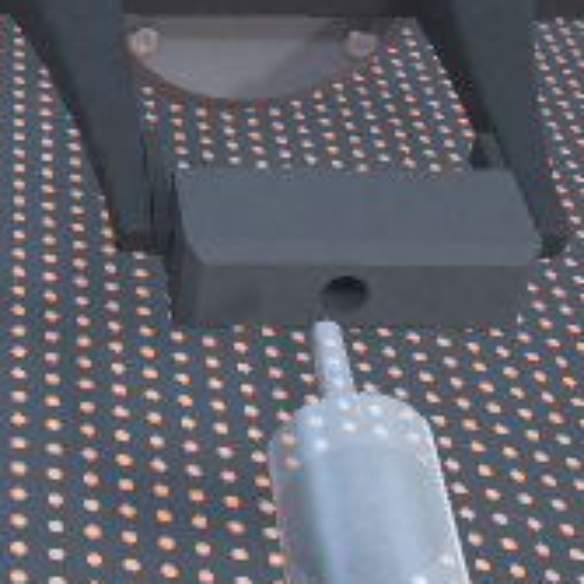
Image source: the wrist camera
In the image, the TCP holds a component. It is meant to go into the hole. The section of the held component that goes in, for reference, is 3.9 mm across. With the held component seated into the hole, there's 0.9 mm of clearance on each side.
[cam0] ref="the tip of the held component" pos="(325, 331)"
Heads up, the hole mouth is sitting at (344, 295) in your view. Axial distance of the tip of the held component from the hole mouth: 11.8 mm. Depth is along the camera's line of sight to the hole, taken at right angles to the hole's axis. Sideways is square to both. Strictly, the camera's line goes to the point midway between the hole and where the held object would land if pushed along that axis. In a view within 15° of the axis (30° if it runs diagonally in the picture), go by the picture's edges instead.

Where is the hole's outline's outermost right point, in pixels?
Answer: (368, 289)
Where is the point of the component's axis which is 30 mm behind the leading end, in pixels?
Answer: (368, 544)
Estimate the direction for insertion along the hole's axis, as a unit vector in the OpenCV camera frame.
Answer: [0.00, -0.68, 0.74]
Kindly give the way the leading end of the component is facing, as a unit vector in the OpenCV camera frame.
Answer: [0.04, -0.69, 0.73]
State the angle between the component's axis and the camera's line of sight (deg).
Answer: 43°
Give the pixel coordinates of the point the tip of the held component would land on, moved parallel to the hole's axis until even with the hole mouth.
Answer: (307, 263)
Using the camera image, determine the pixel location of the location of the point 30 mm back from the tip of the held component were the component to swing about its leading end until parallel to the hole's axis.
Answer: (380, 541)
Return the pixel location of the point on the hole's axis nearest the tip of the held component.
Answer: (363, 364)
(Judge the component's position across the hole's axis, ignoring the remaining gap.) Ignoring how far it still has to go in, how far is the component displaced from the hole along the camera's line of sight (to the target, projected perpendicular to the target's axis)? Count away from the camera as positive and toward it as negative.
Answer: -6 mm
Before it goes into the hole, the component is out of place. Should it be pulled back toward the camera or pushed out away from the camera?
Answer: Pushed out
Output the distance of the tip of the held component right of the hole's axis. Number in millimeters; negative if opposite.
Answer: -3
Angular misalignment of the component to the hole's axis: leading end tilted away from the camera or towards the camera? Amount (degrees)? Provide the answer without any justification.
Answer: 0°
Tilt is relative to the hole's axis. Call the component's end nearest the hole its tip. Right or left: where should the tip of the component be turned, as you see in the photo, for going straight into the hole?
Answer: left
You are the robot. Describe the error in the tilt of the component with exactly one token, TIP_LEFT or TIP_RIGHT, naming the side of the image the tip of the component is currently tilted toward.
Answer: TIP_RIGHT
